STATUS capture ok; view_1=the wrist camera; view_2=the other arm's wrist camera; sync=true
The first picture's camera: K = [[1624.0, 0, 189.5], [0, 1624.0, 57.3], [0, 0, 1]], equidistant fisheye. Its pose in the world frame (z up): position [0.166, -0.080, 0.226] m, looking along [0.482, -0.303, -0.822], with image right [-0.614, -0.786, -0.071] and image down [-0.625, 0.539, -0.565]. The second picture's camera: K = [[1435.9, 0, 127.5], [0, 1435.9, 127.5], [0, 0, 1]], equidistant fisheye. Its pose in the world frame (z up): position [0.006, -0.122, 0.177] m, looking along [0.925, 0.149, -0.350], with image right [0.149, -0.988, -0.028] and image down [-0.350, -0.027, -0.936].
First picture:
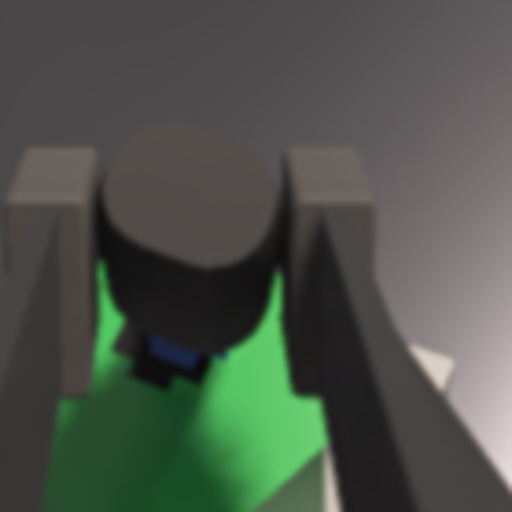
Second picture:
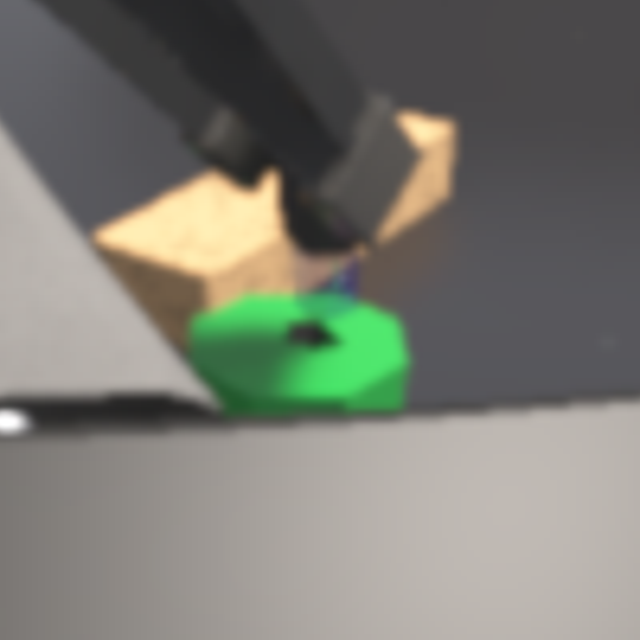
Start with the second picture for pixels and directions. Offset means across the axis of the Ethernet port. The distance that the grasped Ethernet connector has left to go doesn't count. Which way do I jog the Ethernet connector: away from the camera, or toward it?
away

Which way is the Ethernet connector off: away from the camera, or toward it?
toward

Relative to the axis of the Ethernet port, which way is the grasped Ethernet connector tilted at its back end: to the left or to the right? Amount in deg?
left, 4°

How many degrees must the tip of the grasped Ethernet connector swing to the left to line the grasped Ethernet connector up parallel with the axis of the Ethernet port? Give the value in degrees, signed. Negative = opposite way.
+4

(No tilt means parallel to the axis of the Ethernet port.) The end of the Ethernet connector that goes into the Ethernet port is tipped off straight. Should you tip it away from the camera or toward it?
toward

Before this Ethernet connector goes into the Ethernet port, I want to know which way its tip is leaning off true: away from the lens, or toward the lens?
Away from the lens
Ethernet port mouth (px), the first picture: (167, 343)
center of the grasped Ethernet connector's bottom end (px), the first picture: (189, 317)
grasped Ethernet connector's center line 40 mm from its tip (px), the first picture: (189, 209)
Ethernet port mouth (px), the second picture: (314, 333)
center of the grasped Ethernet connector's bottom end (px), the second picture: (327, 299)
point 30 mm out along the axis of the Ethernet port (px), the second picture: (318, 183)
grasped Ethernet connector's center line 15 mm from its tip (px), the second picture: (323, 231)
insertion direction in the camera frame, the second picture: [0.03, 0.94, 0.35]
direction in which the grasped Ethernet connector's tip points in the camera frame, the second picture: [0.12, 0.85, 0.51]
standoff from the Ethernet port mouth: 8.7 mm
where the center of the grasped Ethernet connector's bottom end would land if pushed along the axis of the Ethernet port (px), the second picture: (325, 341)
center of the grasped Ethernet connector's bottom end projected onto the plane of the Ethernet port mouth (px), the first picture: (195, 348)

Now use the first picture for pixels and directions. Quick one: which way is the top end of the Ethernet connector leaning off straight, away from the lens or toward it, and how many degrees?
Toward the lens, 12°
